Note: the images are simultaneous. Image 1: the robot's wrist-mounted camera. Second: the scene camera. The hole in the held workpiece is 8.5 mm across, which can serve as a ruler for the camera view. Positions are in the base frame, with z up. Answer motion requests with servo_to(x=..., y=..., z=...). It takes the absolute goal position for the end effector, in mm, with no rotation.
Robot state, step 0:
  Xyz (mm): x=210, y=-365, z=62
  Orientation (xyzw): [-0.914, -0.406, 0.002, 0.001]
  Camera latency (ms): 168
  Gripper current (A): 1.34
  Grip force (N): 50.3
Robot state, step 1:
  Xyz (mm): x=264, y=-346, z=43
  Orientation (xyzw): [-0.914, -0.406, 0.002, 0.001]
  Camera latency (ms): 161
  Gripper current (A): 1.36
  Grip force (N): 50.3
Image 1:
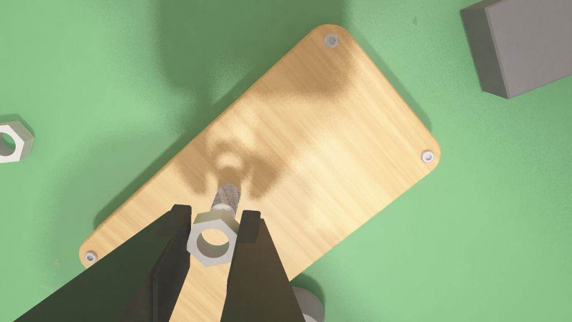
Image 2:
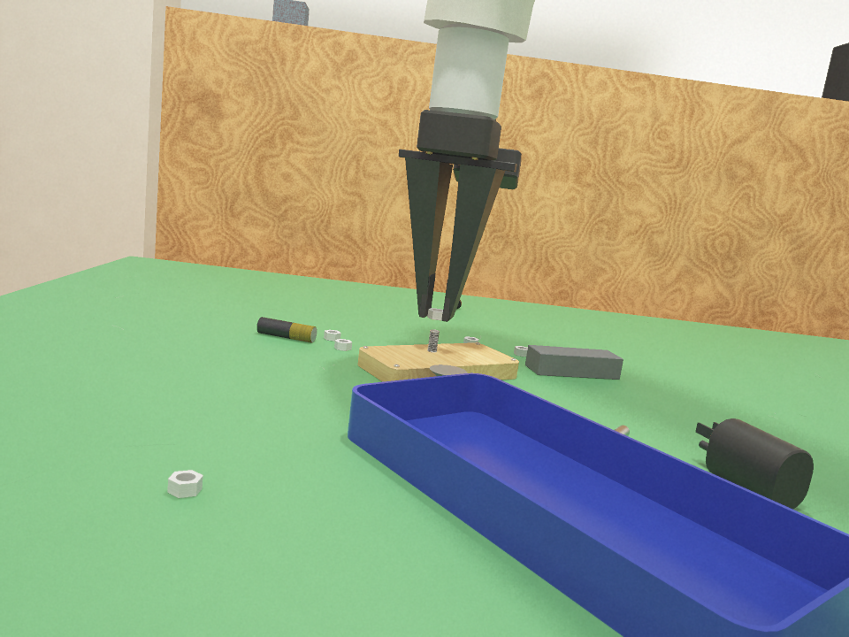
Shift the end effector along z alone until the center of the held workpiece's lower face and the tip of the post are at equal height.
servo_to(x=264, y=-346, z=33)
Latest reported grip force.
50.3 N
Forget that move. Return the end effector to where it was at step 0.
servo_to(x=210, y=-365, z=62)
